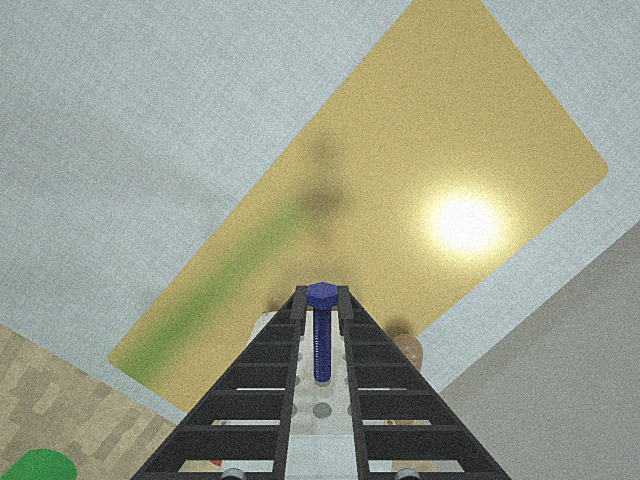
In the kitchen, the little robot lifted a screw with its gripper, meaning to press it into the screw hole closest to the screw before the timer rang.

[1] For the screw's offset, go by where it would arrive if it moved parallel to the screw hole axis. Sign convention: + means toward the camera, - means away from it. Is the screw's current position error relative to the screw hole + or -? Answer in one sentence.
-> The error is +.
